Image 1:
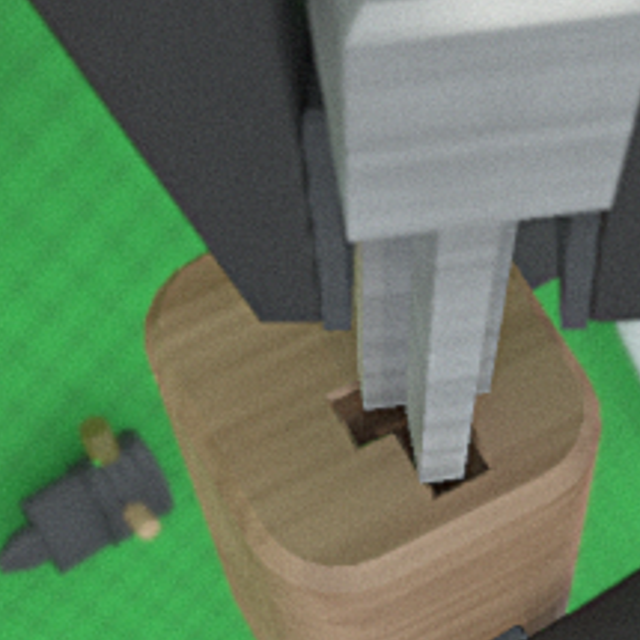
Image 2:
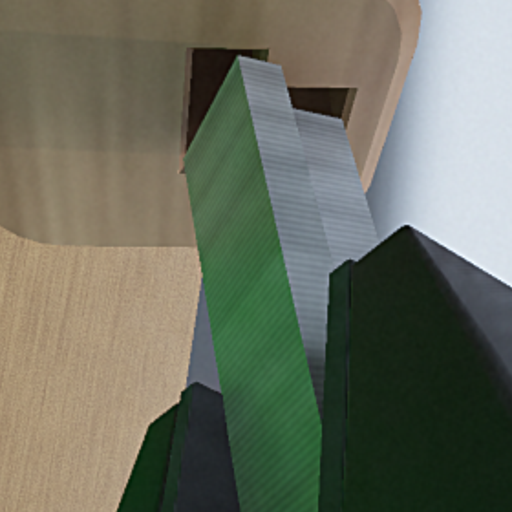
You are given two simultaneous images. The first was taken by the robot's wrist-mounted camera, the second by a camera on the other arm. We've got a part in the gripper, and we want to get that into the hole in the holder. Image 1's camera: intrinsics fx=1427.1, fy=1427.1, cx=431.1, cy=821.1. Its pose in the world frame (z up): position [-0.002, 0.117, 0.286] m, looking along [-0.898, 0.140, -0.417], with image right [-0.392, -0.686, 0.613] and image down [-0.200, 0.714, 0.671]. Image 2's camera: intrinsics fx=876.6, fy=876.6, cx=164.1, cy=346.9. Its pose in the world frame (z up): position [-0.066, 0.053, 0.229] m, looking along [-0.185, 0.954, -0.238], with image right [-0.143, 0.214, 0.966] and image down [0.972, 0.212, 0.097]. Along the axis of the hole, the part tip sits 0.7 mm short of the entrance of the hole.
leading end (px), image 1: [430, 421]
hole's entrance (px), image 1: [428, 422]
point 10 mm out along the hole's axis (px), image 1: [426, 346]
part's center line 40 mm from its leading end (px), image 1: [462, 46]
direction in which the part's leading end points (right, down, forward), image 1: [-0.04, 0.18, 0.98]
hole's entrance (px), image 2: [265, 117]
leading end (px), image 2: [271, 123]
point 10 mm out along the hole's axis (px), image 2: [276, 226]
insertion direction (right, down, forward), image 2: [-0.01, -0.85, 0.52]
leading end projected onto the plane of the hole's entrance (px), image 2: [270, 116]
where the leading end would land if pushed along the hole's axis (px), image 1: [430, 425]
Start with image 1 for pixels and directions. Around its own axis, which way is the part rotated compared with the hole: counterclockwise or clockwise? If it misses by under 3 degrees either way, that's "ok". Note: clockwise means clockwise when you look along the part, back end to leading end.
clockwise
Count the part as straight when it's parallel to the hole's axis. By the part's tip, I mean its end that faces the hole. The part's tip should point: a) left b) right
b
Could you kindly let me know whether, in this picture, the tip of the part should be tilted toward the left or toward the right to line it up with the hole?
The tip should be tilted toward the right.
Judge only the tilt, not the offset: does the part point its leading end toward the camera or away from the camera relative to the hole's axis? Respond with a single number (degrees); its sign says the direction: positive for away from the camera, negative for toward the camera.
5
